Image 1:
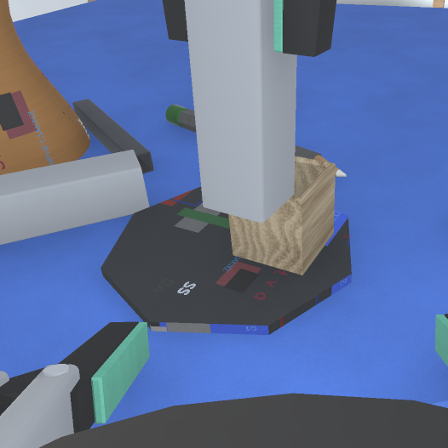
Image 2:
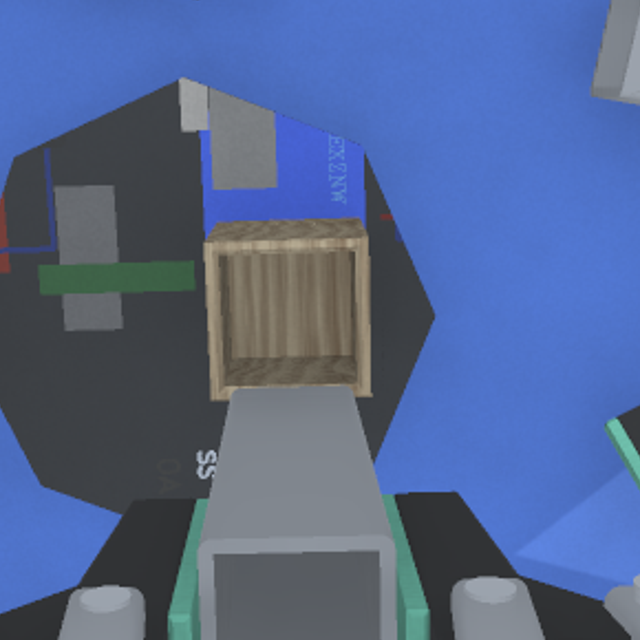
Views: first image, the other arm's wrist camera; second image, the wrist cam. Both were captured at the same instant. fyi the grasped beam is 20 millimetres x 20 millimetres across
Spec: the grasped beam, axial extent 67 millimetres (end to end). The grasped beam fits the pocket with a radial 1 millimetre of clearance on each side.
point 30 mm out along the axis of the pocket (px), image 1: (278, 79)
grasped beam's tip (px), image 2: (293, 446)
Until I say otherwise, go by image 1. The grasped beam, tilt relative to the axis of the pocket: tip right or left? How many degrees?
2 degrees left
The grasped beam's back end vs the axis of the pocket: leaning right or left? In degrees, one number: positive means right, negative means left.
+2
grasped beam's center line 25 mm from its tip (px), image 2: (294, 496)
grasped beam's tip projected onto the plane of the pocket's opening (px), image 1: (249, 203)
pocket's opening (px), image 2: (288, 321)
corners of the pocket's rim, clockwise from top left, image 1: (234, 181), (267, 153), (326, 164), (297, 195)
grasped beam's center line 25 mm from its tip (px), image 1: (246, 115)
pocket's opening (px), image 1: (281, 172)
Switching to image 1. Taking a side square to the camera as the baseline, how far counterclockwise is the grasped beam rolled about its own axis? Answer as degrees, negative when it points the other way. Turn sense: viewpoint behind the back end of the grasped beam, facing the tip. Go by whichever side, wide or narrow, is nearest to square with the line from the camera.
-31
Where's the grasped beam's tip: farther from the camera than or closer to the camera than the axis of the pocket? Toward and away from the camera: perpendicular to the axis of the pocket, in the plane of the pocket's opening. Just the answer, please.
closer
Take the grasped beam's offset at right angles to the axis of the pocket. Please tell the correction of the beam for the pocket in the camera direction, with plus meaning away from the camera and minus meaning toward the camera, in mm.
+18.1 mm
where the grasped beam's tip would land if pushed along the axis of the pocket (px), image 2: (293, 443)
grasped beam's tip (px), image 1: (249, 199)
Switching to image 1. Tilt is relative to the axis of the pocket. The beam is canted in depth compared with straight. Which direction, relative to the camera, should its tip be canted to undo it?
Away from the camera
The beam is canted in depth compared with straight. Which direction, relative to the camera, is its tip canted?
Toward the camera
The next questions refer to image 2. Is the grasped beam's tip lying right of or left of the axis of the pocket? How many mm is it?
1.7 mm right
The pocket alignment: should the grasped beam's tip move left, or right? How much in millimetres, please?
1.7 mm left
